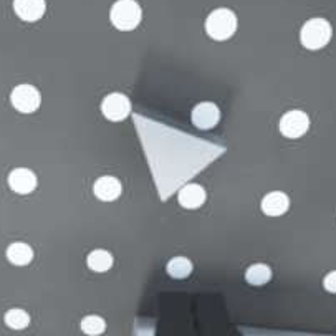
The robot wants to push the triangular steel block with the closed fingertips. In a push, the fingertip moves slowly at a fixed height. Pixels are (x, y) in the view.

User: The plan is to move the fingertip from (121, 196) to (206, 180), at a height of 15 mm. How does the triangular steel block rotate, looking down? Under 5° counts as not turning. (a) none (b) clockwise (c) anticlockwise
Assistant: c
